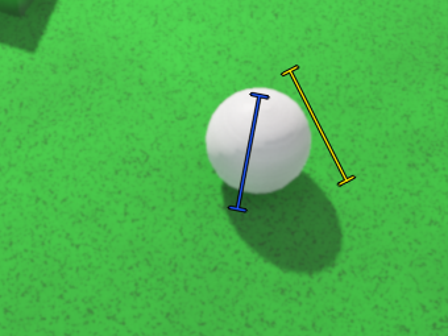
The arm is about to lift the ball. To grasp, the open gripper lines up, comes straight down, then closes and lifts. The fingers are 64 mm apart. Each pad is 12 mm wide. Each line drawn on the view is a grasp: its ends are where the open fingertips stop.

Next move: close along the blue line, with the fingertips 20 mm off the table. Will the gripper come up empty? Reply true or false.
false
